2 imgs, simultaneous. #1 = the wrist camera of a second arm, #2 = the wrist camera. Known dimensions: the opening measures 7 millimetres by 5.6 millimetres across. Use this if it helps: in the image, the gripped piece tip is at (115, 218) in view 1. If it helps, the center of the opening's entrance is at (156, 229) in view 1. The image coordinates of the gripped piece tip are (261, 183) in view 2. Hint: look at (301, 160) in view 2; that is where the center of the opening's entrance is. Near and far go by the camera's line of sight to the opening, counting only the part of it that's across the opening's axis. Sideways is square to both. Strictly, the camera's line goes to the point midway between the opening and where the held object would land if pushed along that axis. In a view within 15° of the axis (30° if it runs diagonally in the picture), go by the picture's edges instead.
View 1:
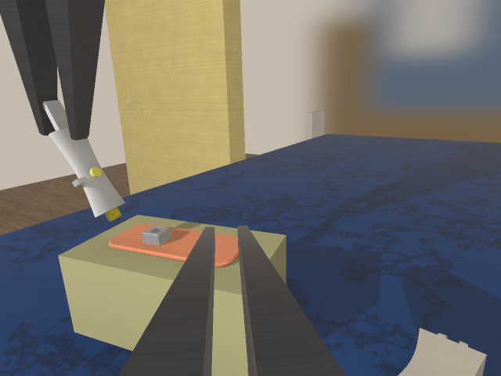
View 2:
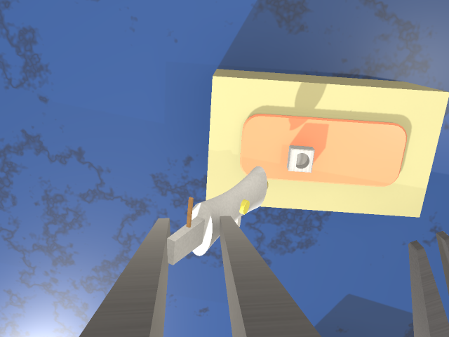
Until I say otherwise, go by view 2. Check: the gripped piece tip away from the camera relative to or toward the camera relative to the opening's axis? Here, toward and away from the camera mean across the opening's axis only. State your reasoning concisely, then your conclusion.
View 2: tip at (261, 183), opening at (301, 160)
View 1: tip at (115, 218), opening at (156, 229)
Let g be the gap along the axis, d the offset away from view 2's camera, and s the offset to the right in view 2
s ≈ -19.4 mm
In view 2 it looks 0.2 mm out along the axis: 0.34 g + 0.93 d + 0.16 s = 0.2
In view 1 it looks 8.6 mm out along the axis: 0.92 g - 0.37 d - 0.09 s = 8.6
Solving: g = 7.7 mm, d = 0.7 mm
=> away

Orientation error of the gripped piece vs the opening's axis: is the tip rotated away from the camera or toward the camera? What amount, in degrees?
12 deg away

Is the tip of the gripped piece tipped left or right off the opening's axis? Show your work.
Tip at (261, 183)
50 mm back along its center line: (199, 230)
If it were straight, that would be at (272, 241)
The difference has a component of 66.7 px left
At about 3.21 px/mm, that's 66.7 / 3.21 = 20.8 mm
Its tail end leans asin(20.8 / 50) = 25° that way, so its tip points right
=> right

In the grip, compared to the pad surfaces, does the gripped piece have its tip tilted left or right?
right

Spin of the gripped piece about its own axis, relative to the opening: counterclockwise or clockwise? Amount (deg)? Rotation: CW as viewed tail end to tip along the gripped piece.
3 deg clockwise

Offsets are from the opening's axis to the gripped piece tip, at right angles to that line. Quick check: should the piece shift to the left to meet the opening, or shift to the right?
It should shift to the right.

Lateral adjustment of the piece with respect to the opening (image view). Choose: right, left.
Right
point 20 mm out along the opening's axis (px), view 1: (151, 193)
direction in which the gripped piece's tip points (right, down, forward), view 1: [0.45, 0.89, 0.09]
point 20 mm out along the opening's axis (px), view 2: (310, 176)
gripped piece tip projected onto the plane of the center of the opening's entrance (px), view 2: (260, 177)
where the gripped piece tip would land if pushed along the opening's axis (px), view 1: (117, 232)
